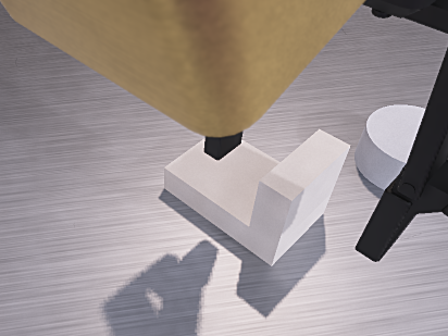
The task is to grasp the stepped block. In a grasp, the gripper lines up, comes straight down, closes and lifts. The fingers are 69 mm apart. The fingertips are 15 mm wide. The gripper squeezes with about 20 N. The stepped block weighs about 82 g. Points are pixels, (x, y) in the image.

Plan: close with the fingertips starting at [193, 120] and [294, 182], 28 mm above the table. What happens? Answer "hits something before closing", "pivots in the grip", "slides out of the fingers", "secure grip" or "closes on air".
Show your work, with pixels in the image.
Way in: a finger hits the stepped block at [296, 160].
Answer: hits something before closing
